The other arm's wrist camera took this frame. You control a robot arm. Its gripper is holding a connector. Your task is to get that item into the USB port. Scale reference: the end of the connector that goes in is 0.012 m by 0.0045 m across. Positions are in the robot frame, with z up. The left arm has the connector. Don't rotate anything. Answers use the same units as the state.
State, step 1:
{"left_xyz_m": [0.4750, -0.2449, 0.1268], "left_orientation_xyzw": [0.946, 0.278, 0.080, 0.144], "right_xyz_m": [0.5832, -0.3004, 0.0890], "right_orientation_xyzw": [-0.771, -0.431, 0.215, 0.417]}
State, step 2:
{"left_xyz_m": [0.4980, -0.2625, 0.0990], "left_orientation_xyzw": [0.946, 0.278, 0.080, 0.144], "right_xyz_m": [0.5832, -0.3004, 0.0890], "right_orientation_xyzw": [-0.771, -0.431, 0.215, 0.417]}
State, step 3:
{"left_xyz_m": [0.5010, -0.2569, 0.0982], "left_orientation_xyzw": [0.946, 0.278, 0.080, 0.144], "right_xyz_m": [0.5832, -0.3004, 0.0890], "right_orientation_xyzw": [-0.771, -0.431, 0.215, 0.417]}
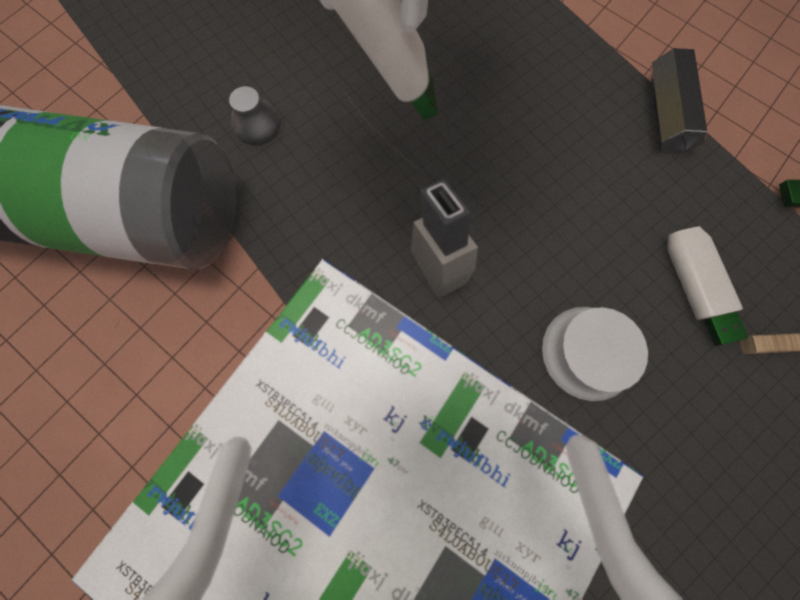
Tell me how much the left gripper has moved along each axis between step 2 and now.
[0.0030, 0.0056, -0.0008]

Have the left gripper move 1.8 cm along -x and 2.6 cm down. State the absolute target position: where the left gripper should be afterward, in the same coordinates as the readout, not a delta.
[0.4830, -0.2569, 0.0722]
